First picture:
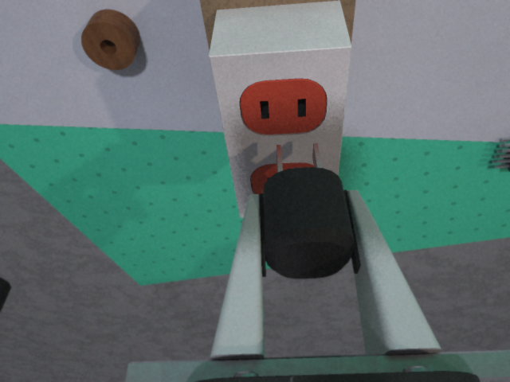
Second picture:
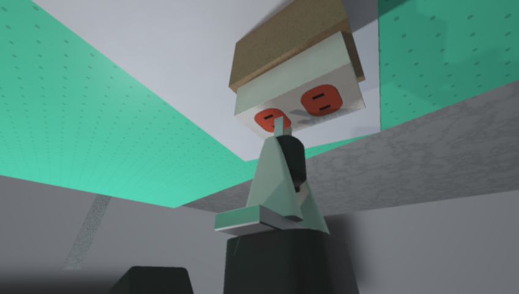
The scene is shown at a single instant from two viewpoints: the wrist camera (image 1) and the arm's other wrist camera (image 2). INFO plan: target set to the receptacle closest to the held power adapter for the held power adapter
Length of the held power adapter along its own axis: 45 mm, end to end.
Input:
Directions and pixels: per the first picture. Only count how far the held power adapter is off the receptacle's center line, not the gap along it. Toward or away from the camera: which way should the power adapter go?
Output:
Toward the camera

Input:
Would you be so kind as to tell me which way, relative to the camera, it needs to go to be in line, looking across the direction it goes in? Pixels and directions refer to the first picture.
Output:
Toward the camera

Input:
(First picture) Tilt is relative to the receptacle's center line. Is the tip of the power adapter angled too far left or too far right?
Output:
Too far left

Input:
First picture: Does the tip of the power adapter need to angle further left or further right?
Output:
Further right

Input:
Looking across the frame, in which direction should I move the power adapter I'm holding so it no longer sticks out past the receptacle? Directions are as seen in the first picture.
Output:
To the left.

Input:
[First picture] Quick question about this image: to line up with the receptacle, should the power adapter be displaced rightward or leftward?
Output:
It should be displaced leftward.
